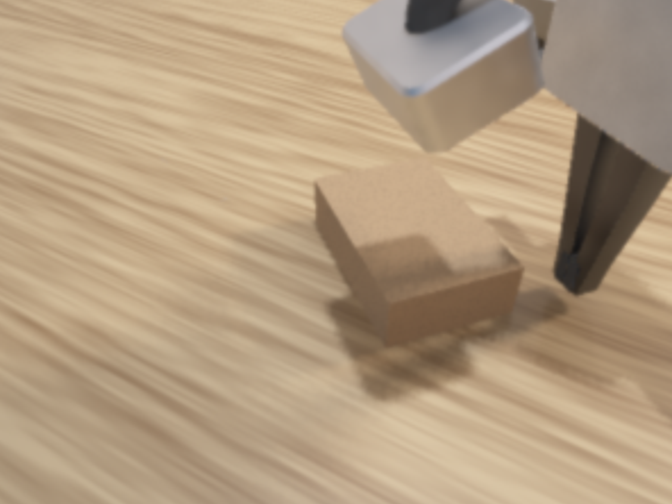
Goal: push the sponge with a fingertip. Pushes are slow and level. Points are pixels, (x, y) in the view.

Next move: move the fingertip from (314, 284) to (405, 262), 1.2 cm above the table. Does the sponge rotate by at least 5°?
Yes.
